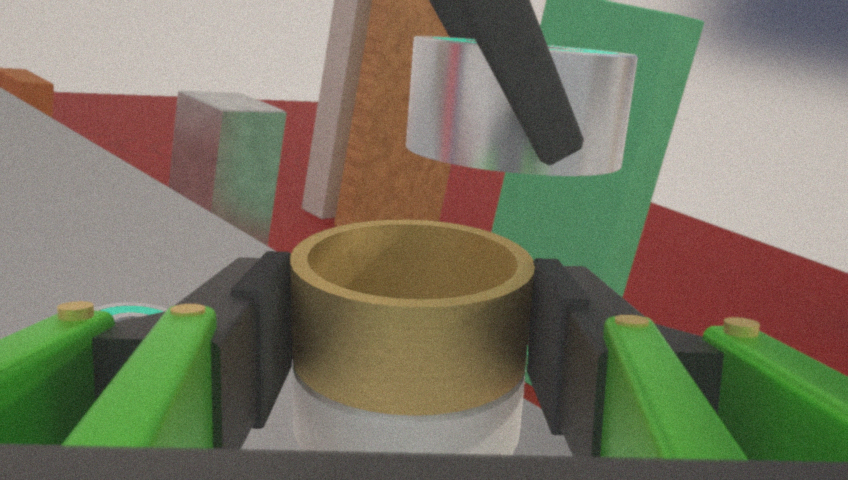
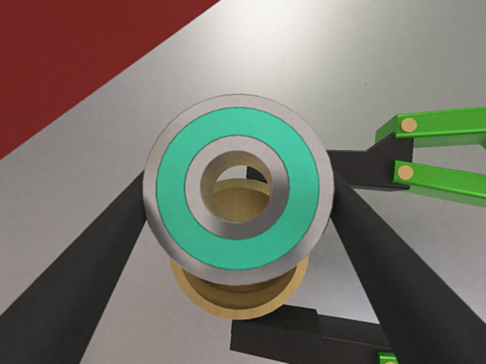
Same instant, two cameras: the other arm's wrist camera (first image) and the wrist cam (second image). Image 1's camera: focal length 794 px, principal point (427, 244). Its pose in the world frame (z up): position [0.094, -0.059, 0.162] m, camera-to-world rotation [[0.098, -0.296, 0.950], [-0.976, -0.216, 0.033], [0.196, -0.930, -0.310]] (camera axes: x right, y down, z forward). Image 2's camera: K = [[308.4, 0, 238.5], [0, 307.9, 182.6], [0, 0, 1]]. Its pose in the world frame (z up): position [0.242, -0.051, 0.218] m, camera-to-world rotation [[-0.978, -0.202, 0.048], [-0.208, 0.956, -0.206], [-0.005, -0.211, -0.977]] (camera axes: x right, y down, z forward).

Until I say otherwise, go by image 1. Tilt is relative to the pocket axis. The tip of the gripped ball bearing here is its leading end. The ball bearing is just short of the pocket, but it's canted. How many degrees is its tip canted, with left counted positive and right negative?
+2.2°

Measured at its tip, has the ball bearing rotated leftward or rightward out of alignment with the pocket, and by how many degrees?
Leftward, 2.2°

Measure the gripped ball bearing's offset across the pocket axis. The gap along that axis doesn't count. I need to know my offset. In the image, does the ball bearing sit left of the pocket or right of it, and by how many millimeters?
Right of it, 18.1 mm

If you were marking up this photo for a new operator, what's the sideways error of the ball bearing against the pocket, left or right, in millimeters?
Right, 18.1 mm

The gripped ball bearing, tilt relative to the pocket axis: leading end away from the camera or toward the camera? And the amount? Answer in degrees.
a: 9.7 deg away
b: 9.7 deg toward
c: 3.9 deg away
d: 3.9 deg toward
d

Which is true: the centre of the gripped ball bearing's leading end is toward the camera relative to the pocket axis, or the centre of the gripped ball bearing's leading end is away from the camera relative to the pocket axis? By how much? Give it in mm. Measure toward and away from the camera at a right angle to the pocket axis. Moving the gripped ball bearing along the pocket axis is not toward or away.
Away, 2.4 mm
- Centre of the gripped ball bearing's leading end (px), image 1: (512, 153)
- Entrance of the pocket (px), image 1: (412, 257)
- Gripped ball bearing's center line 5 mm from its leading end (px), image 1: (515, 127)
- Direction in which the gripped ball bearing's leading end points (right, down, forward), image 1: [-0.08, 0.96, 0.27]
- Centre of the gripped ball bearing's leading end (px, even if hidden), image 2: (241, 193)
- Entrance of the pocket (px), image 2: (239, 248)
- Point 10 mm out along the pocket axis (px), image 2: (239, 253)
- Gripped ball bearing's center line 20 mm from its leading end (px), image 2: (236, 186)
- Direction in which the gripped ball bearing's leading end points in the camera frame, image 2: [0.06, 0.10, 0.99]
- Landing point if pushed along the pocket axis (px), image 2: (240, 194)
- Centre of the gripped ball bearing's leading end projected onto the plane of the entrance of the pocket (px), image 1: (504, 258)

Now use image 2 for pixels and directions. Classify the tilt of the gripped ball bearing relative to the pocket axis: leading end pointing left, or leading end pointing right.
Right

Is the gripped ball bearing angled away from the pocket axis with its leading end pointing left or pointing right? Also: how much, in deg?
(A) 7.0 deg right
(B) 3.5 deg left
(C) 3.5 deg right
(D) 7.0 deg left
C
